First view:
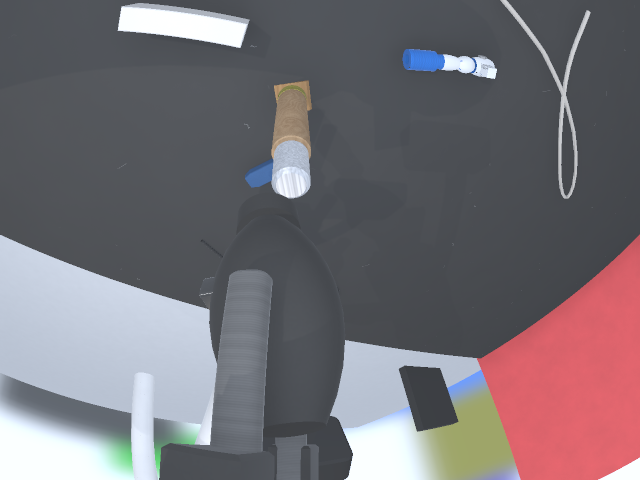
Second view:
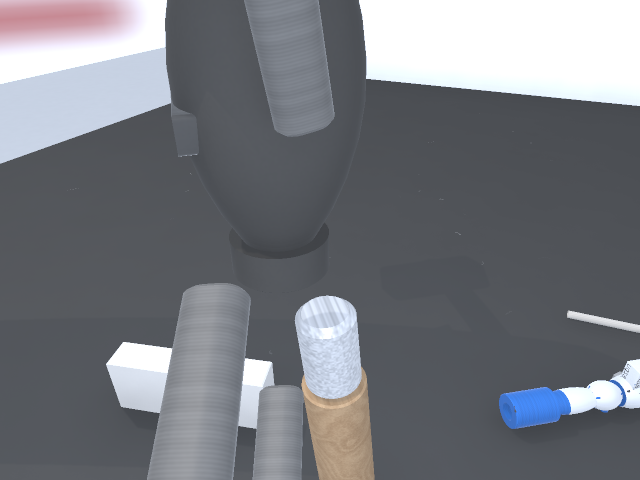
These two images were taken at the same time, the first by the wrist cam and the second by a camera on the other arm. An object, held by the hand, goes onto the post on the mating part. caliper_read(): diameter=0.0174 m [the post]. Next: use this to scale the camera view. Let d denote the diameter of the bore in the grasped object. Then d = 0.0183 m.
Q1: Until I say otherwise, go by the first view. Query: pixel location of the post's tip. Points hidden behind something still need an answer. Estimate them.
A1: (291, 185)

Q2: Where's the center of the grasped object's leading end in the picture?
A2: (267, 217)

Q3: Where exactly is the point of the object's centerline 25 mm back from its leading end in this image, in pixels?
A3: (271, 263)

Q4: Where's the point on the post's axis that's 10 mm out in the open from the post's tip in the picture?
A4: (291, 200)

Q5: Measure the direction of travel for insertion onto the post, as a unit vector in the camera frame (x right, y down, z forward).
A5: [-0.07, -0.72, 0.69]

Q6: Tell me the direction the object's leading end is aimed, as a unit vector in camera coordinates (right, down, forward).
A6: [-0.17, -0.69, 0.71]

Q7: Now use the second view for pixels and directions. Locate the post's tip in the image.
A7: (324, 311)

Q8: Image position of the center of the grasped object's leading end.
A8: (281, 265)

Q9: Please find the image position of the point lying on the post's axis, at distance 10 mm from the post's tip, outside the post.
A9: (321, 283)

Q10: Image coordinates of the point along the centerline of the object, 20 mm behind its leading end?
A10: (276, 192)

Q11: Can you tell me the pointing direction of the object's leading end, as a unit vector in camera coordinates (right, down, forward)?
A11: [0.01, 0.87, 0.50]

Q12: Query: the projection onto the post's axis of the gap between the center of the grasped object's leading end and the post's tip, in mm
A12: 19

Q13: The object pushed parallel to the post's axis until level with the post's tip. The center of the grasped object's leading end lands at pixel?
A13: (291, 320)

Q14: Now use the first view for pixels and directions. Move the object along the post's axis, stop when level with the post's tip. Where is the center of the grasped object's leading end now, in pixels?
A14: (269, 188)

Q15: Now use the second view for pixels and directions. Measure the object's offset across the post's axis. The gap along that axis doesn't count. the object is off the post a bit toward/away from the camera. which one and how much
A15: toward, 1 mm

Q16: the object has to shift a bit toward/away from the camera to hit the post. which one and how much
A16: away, 1 mm

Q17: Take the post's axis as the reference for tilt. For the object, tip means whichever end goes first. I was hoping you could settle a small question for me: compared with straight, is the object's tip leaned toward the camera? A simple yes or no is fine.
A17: Yes

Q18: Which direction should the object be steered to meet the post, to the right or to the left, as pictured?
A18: It should be steered to the right.

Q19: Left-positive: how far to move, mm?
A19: -9 mm

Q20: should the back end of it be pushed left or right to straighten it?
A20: left

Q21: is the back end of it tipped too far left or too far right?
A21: right
